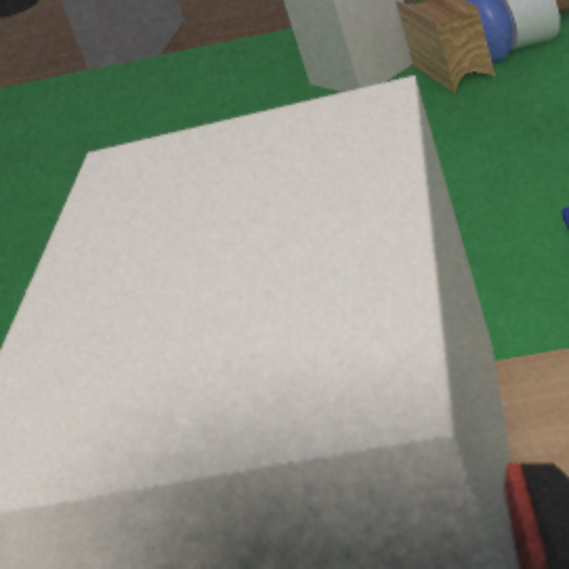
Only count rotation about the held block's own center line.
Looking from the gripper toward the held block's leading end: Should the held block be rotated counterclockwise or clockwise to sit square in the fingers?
clockwise
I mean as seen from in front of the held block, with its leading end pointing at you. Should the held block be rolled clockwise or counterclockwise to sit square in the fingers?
counterclockwise
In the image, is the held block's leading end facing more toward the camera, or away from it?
away
